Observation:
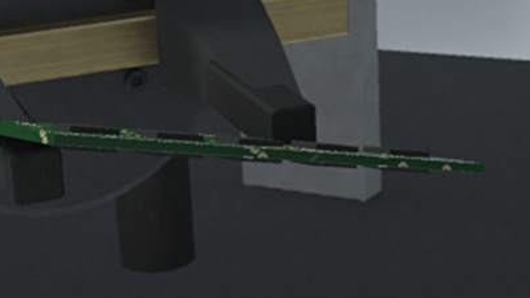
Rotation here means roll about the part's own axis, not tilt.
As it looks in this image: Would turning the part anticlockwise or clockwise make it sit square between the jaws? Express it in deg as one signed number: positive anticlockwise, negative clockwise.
13
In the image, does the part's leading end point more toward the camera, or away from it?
toward
